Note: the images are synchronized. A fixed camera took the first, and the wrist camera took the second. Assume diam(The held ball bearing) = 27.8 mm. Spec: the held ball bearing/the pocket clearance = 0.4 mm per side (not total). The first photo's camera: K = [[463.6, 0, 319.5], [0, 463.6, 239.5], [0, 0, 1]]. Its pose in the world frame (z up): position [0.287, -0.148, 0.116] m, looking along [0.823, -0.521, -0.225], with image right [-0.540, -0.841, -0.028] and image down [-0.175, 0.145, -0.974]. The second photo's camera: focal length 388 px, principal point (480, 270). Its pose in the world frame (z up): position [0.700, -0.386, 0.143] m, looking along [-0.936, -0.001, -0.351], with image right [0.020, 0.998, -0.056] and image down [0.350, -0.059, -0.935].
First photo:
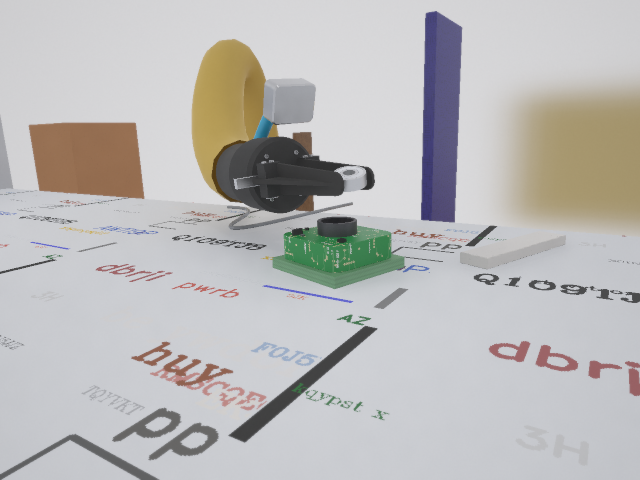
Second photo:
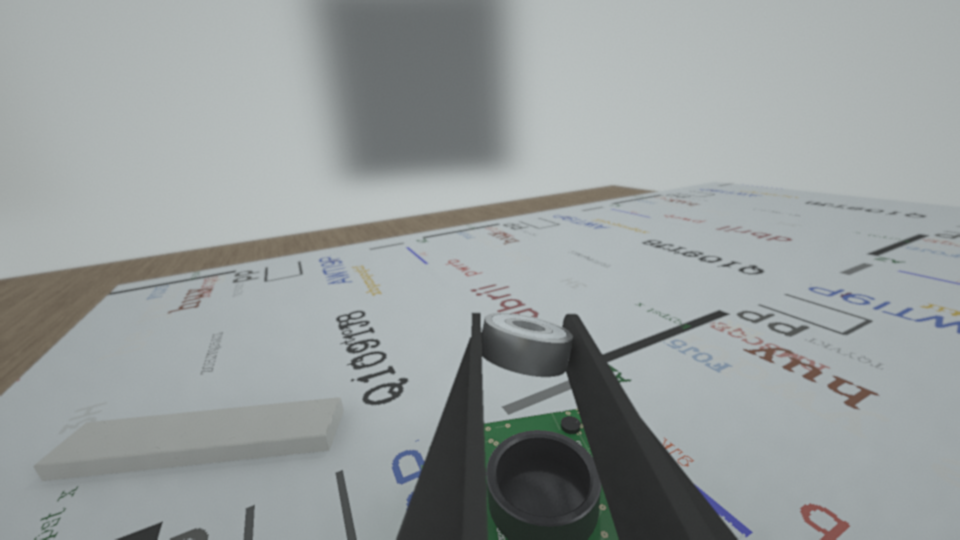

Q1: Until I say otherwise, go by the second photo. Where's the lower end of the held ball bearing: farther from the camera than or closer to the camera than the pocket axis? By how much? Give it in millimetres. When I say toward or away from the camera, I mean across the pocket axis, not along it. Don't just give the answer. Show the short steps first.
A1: The second photo: leading end at (521, 358), pocket at (542, 470)
The first photo: leading end at (350, 184), pocket at (337, 219)
Let g be the gap along the axis, d the offset away from the second photo's camera, and s the offset to the right in the second photo
s ≈ -5.9 mm
In the second photo it looks 30.8 mm out along the axis: 0.67 g + 0.74 d + 0.02 s = 30.8
In the first photo it looks 29.1 mm out along the axis: 0.98 g - 0.16 d - 0.08 s = 29.1
Solving: g = 31.4 mm, d = 13.4 mm
So: Farther, 13.4 mm

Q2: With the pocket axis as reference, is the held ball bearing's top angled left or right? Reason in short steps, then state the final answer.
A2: Leading end at (521, 358)
10 mm back along its center line: (528, 327)
If it were straight, that would be at (521, 329)
The difference has a component of 6.9 px right
At about 3.29 px/mm, that's 6.9 / 3.29 = 2.1 mm
Its top leans asin(2.1 / 10) = 12° that way, so its leading end points left
So: Right

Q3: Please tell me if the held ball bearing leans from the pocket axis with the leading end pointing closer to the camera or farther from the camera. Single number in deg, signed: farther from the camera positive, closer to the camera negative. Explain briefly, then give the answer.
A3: Leading end at (521, 358)
10 mm back along its center line: (528, 327)
If it were straight, that would be at (521, 329)
The difference has a component of 4.2 px farther from the camera
At about 1.62 px/mm, that's 4.2 / 1.62 = 2.6 mm
Its top leans asin(2.6 / 10) = 15° that way, so its leading end points closer to the camera
So: -15
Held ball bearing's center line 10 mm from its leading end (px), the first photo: (349, 173)
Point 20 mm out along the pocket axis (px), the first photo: (336, 196)
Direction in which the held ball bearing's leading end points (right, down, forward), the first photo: [0.11, 0.84, 0.52]
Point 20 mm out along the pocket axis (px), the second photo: (542, 418)
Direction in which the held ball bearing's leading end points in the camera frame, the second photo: [-0.18, 0.98, 0.12]
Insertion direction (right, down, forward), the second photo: [0.06, 0.93, 0.35]
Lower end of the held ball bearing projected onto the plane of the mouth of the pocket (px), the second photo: (523, 436)
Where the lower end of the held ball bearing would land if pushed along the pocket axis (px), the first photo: (350, 221)

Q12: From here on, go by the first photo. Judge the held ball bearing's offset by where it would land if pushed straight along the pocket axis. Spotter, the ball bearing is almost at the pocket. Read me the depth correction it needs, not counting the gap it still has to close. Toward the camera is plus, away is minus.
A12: -9.2 mm
